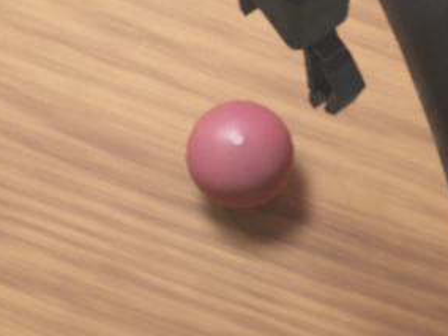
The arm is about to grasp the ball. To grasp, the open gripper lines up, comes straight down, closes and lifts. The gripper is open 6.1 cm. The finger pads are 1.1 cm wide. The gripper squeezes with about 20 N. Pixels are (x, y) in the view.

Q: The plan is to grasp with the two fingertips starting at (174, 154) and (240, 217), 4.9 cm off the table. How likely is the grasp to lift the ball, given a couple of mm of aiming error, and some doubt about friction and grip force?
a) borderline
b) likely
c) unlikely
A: c
